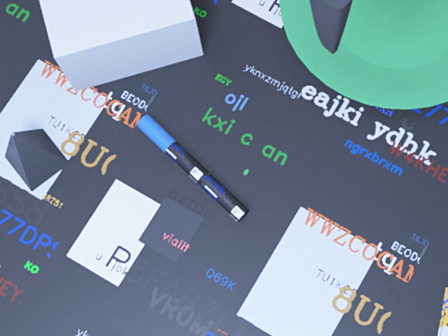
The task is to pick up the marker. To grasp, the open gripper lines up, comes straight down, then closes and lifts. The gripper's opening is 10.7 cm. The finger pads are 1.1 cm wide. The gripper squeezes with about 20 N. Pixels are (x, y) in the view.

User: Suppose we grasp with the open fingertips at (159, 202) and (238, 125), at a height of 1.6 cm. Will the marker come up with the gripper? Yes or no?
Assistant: No
